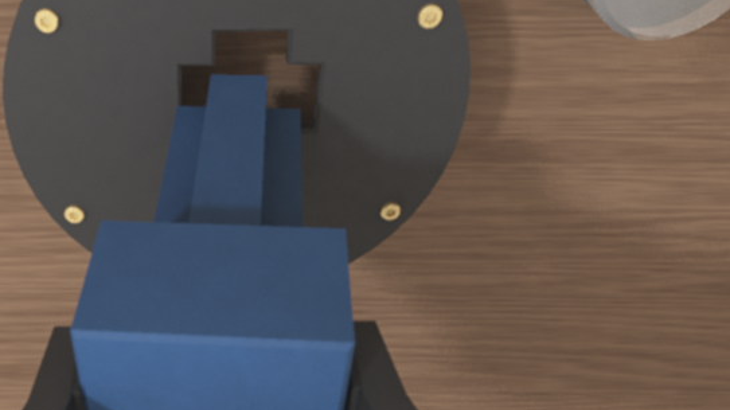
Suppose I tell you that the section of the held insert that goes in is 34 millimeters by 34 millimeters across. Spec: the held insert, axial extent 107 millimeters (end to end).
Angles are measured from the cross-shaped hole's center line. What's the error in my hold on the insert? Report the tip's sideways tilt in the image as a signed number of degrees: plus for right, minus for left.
5°
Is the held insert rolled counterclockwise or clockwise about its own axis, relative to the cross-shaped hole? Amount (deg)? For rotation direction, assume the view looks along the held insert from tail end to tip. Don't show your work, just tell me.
Counterclockwise, 1 degree
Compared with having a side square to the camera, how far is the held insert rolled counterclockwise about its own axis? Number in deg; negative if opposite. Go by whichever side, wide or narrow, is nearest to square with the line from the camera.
4
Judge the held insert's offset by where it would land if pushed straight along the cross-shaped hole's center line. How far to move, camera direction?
5.5 mm toward the camera.
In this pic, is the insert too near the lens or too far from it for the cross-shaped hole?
Too far
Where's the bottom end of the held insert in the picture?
[237, 131]
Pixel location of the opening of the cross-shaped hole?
[249, 99]
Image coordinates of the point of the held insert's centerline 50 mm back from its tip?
[228, 241]
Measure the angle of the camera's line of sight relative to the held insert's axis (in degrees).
30 degrees
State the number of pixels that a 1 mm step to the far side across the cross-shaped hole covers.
3.2
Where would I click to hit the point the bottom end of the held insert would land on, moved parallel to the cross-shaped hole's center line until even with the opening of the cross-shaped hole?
[236, 119]
